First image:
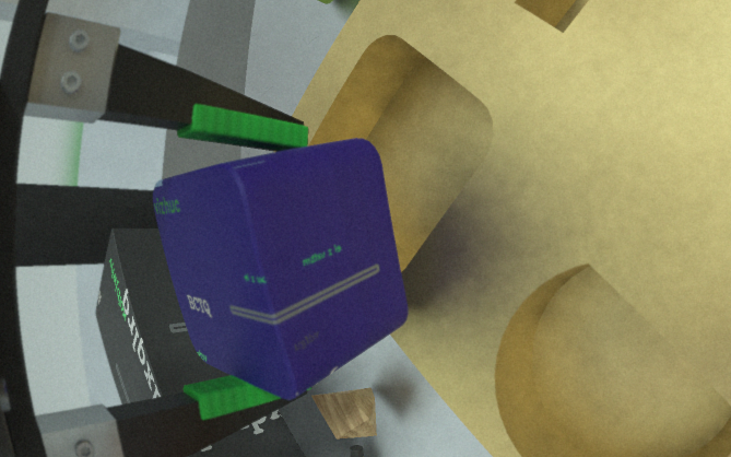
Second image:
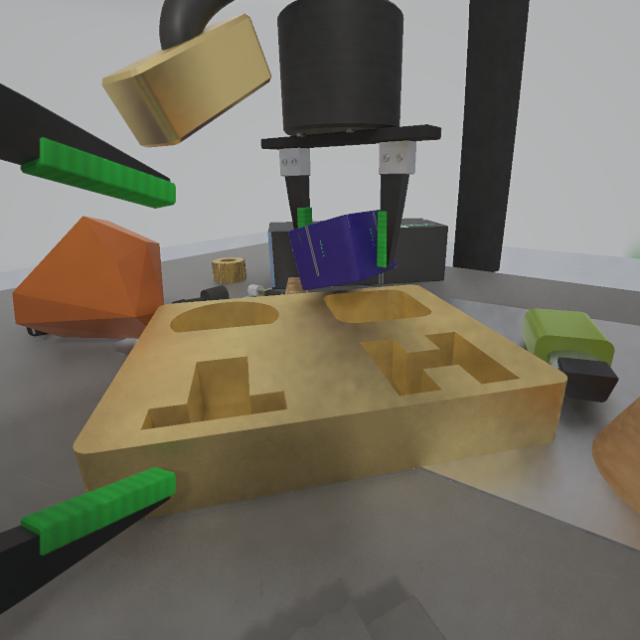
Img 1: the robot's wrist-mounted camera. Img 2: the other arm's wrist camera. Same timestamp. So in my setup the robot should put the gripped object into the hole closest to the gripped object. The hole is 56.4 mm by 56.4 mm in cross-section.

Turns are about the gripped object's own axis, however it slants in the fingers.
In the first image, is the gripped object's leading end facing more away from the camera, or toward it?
Away

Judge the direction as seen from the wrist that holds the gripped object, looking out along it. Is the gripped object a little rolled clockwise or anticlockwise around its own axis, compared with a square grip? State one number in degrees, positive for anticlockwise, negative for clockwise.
0

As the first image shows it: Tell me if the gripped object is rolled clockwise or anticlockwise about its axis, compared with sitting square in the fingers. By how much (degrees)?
0 deg
